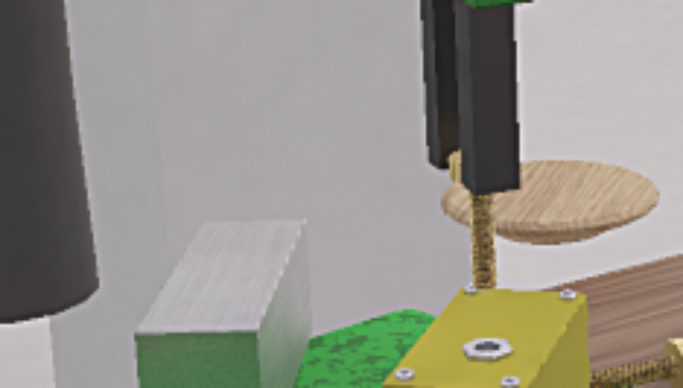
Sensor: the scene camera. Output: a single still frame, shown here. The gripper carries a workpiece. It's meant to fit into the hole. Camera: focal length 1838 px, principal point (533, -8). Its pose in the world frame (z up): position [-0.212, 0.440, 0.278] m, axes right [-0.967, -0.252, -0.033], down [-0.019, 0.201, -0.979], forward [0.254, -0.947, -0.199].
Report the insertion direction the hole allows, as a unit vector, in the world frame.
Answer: [0.00, 0.00, -1.00]
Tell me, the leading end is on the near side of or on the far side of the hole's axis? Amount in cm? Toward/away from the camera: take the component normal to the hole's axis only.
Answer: Hard to tell from this view: somewhere between 0.70 cm to the near side and 0.40 cm to the far side. I'd look again from closer, or from another side.
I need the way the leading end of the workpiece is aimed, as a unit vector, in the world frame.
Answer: [0.00, 0.00, -1.00]
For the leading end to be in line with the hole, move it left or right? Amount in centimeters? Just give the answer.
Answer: 0.00 cm
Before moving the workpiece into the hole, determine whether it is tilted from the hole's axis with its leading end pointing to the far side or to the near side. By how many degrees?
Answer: 0.0°
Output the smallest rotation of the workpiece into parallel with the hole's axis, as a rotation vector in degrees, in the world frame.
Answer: [0, 0, 0]
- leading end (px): (484, 286)
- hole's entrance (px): (487, 346)
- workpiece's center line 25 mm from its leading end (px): (481, 210)
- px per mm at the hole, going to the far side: 1.2
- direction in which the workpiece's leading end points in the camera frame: [0.03, 0.98, 0.20]
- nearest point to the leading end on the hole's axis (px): (484, 286)
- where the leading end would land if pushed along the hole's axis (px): (487, 346)
